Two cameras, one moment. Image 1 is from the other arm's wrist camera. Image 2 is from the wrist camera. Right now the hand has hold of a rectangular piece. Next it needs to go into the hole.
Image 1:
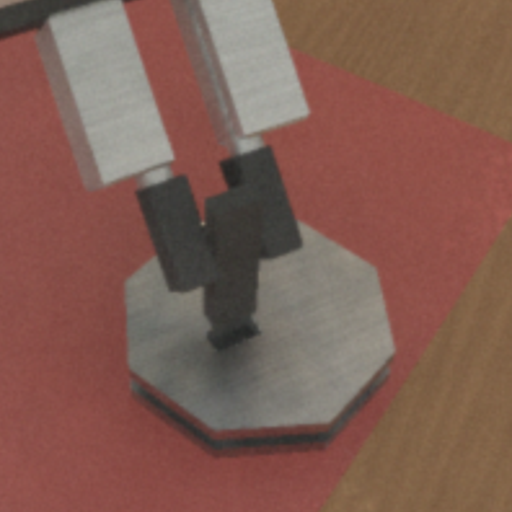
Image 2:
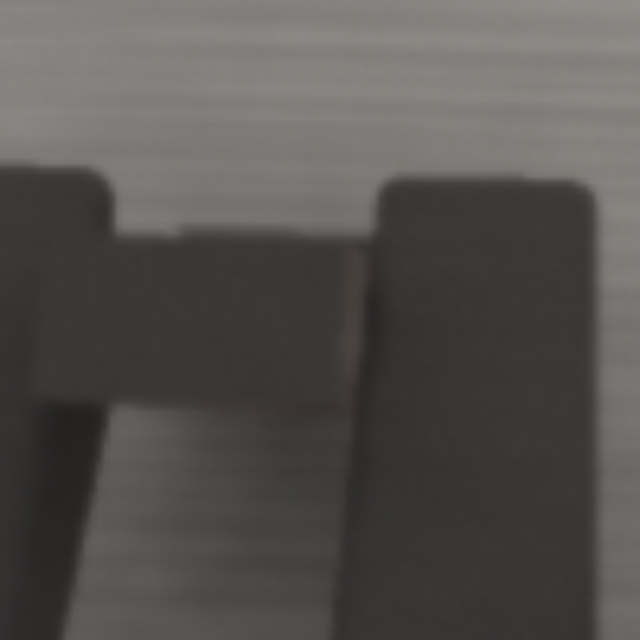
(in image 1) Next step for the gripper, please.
Shift the rectangular piece 1.3 mm right and 2.5 mm to the near side. Then guide it straight in.
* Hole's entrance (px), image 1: (233, 331)
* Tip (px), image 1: (229, 312)
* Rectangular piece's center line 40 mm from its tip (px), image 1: (233, 211)
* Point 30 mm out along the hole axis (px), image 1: (236, 260)
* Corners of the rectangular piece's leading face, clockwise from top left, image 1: (203, 312), (245, 296), (256, 312), (214, 329)
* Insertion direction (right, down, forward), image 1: [-0.06, 0.64, 0.77]
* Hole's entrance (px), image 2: (292, 301)
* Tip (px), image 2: (279, 350)
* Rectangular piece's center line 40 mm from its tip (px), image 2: (203, 322)
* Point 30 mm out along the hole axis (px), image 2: (244, 273)
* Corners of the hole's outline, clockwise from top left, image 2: (180, 231), (412, 237), (406, 373), (169, 366)
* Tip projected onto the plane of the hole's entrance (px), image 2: (286, 352)
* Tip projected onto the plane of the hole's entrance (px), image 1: (229, 324)
